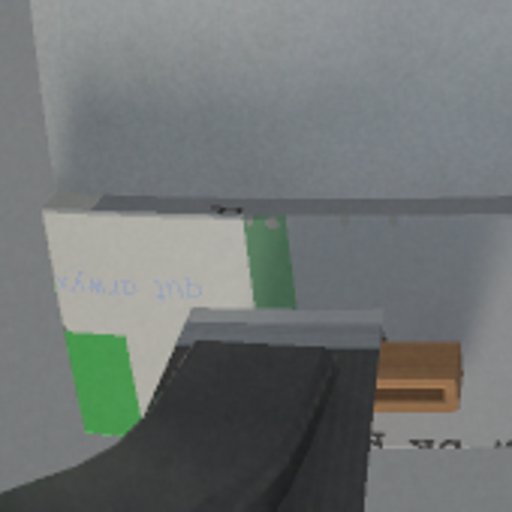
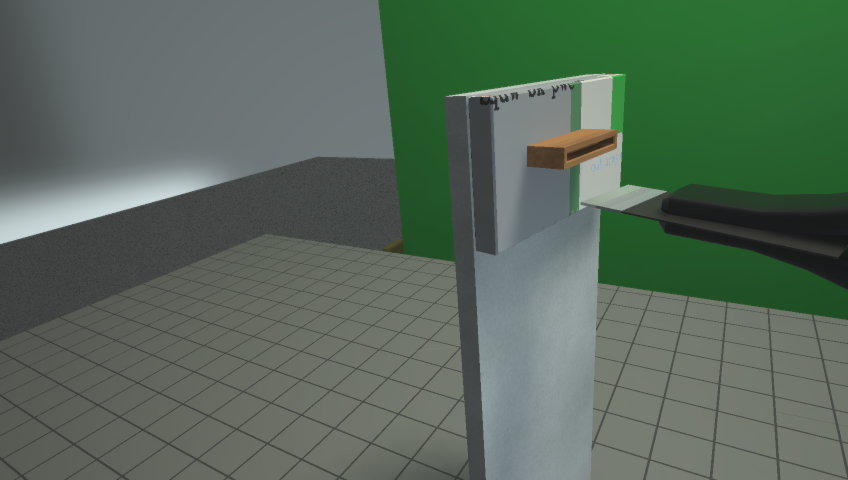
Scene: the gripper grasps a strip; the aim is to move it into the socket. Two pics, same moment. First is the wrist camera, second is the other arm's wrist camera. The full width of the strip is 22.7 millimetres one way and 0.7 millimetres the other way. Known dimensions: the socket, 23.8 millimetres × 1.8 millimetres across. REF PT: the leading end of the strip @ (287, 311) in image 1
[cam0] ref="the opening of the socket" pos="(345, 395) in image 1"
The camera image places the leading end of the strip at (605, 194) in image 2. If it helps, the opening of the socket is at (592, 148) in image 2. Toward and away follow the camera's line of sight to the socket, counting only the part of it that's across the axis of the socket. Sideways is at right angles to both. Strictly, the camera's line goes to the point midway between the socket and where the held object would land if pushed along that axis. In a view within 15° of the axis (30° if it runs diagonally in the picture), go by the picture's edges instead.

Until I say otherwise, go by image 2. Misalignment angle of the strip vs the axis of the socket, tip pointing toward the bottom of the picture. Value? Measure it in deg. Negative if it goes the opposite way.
-4

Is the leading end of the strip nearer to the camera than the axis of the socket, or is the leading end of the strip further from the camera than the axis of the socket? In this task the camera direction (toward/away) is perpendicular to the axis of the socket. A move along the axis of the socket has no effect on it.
further

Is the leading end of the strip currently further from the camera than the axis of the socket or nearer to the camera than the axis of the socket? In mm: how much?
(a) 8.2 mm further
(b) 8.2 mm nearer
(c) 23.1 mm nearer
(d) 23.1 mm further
a

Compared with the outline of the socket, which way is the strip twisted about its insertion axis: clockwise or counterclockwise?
It's twisted clockwise.

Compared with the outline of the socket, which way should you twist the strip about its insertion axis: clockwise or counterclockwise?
Twist it counterclockwise.

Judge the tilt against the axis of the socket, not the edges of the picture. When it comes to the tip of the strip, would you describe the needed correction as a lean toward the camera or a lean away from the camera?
Toward
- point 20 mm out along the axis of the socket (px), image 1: (318, 488)
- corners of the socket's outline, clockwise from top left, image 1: (248, 386), (443, 389), (444, 401), (250, 398)
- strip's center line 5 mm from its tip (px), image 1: (282, 329)
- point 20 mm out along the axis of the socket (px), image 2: (685, 152)
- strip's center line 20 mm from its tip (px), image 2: (690, 210)
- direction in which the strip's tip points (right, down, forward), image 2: [-0.67, -0.24, 0.71]
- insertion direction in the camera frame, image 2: [-0.72, -0.17, 0.67]
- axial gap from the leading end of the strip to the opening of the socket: 1.1 mm
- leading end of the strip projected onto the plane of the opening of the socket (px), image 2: (601, 193)
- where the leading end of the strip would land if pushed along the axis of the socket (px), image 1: (288, 307)

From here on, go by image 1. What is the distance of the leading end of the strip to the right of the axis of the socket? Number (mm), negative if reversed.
-9.8

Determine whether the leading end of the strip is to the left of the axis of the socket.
yes
